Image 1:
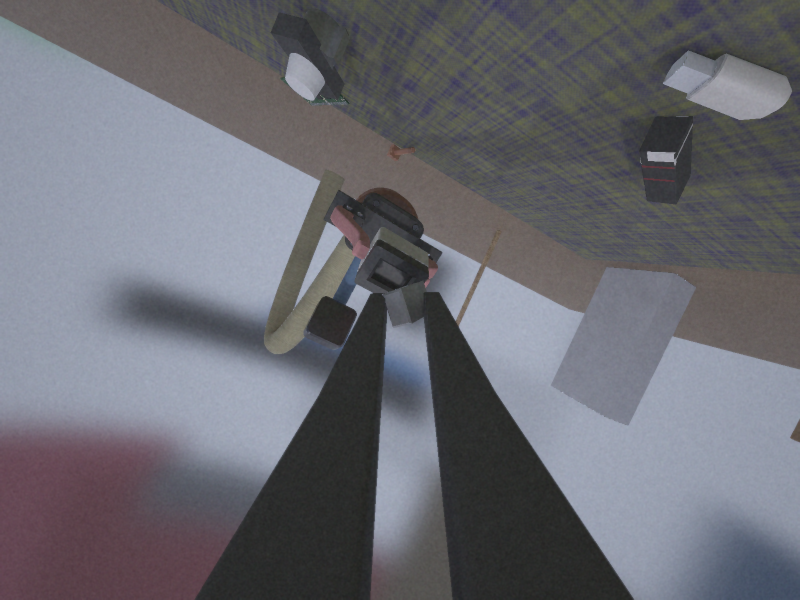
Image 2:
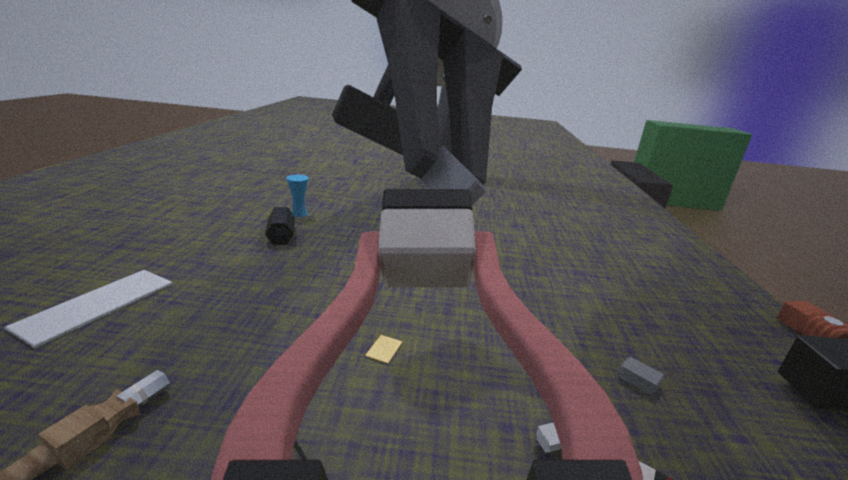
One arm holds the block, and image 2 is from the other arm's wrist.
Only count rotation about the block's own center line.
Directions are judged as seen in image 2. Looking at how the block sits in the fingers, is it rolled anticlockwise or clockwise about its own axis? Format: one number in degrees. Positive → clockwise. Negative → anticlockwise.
18
